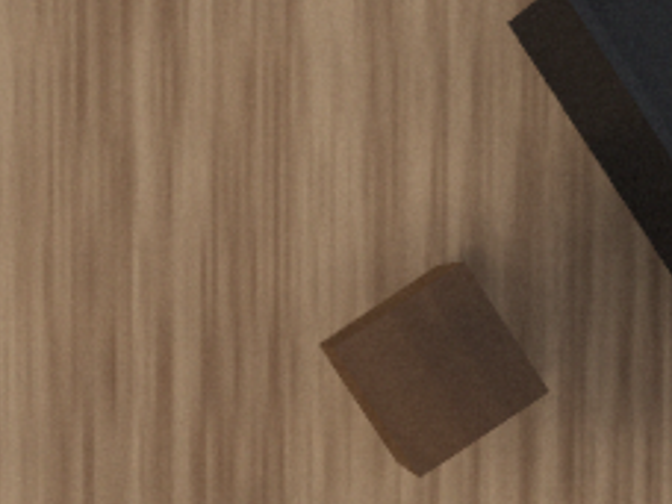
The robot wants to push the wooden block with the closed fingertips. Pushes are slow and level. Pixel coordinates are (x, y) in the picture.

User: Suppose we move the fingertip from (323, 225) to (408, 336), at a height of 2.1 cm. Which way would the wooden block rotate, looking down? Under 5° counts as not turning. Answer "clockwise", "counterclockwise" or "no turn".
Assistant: no turn
